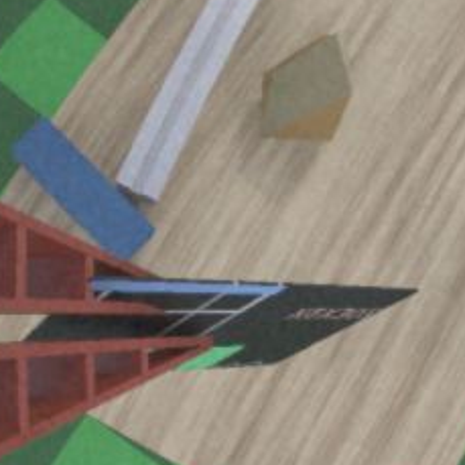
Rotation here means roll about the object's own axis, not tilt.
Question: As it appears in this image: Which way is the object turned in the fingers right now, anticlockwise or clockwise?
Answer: Anticlockwise
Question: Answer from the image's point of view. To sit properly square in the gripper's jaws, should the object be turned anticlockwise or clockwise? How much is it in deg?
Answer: 20° clockwise
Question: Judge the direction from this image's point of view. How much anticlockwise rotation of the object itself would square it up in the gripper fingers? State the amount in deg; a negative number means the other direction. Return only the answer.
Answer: -20
